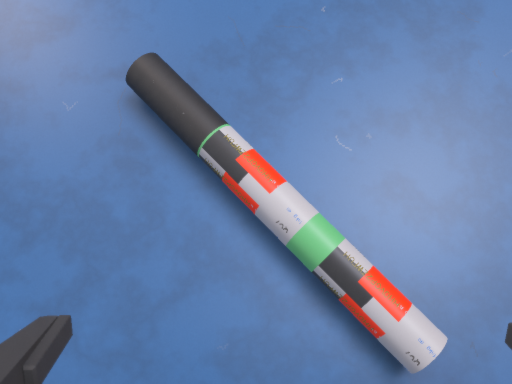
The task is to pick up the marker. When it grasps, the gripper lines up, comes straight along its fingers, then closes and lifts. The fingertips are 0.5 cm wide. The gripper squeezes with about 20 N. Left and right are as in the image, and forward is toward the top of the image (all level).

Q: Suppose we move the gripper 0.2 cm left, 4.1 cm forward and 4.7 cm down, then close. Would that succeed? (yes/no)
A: no

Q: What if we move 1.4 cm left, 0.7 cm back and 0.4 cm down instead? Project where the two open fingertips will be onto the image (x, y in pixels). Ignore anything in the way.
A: [10, 358] and [437, 365]

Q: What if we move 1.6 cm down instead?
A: [95, 327] and [471, 334]
